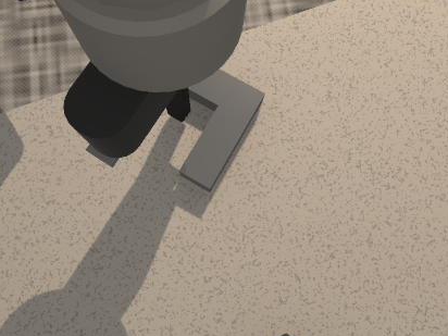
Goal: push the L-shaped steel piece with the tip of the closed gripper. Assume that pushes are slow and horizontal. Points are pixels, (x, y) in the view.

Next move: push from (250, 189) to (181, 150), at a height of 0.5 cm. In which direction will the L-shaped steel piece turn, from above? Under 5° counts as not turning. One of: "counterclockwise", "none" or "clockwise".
clockwise
